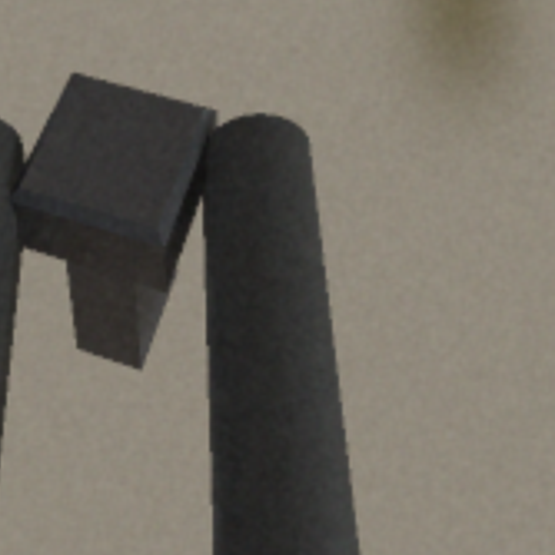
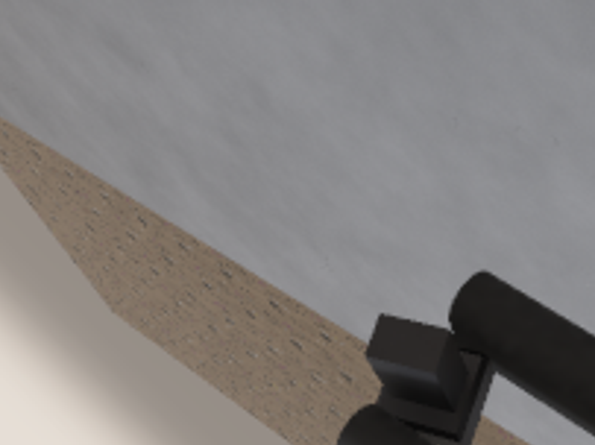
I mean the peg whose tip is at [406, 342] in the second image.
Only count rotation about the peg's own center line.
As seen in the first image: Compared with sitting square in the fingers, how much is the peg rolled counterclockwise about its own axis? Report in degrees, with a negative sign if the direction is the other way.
-20
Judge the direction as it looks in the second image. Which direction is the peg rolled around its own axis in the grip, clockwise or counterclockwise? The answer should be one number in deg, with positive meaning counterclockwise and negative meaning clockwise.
20
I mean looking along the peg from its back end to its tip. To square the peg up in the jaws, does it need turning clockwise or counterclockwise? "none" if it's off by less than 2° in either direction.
counterclockwise
